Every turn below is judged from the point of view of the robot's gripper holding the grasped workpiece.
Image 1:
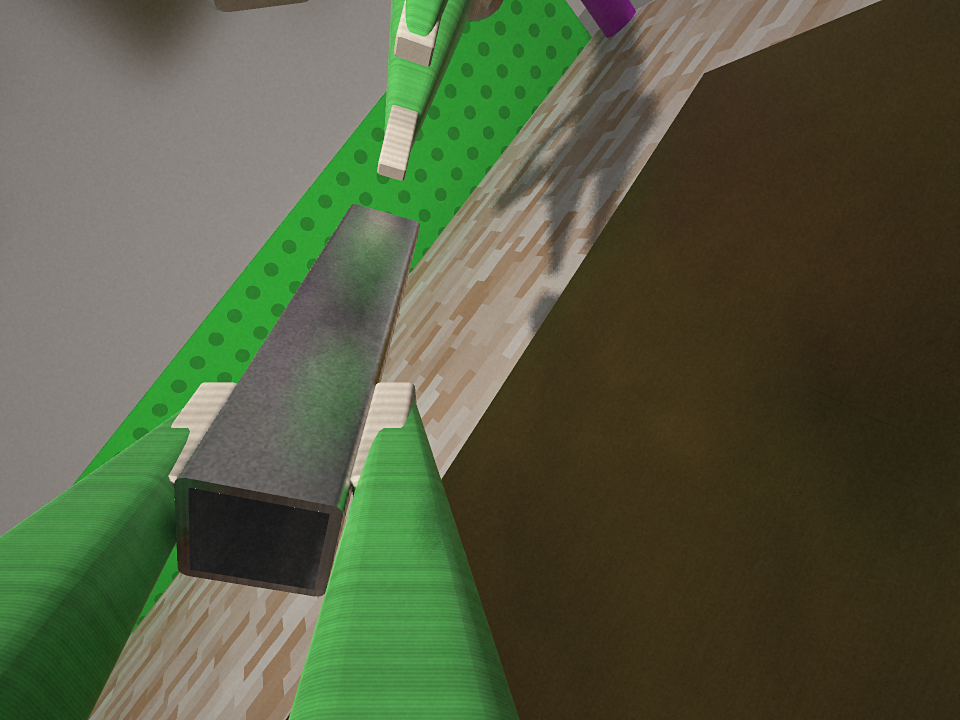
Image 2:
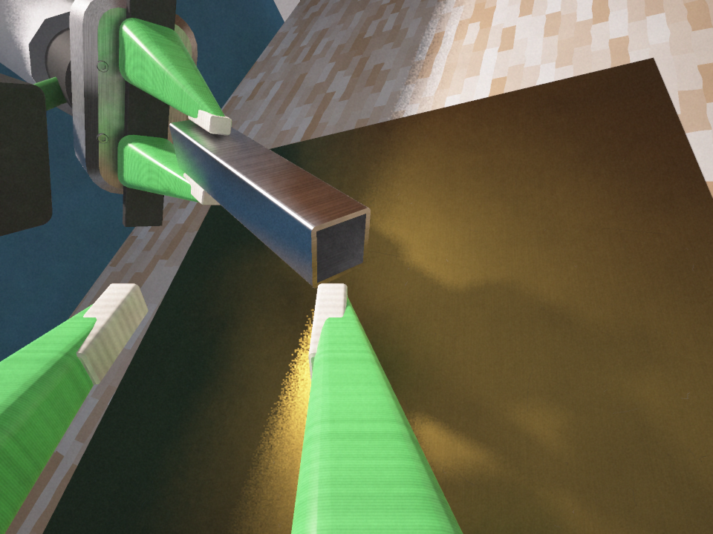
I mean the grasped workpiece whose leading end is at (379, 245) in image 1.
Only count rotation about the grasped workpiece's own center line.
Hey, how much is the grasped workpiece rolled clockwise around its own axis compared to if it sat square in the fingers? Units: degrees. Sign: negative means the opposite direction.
+16

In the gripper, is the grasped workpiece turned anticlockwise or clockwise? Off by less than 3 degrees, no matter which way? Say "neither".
clockwise
